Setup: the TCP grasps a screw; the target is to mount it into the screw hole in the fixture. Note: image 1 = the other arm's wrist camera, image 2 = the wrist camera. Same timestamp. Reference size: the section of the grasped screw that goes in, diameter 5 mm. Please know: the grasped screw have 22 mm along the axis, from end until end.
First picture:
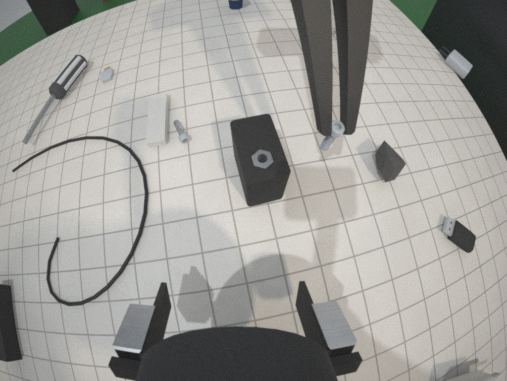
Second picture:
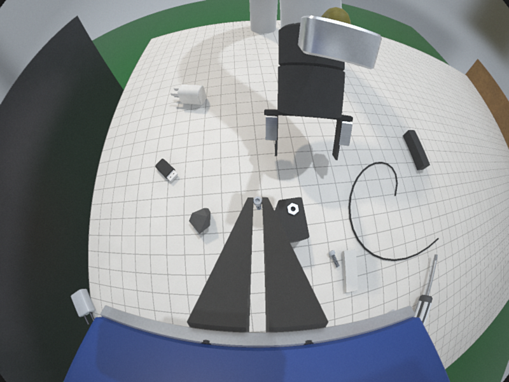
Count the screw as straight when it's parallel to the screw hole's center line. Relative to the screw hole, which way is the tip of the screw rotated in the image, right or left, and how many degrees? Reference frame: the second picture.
Right, 4 degrees
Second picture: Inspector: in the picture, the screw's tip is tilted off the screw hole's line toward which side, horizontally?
Right
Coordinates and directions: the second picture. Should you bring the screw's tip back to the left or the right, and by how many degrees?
The left, 4°
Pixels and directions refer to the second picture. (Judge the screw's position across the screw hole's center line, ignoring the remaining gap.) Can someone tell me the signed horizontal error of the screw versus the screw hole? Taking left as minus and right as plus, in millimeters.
-34 mm
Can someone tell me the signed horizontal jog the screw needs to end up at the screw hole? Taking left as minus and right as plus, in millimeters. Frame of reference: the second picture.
+34 mm
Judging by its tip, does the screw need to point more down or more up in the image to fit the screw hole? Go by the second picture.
up
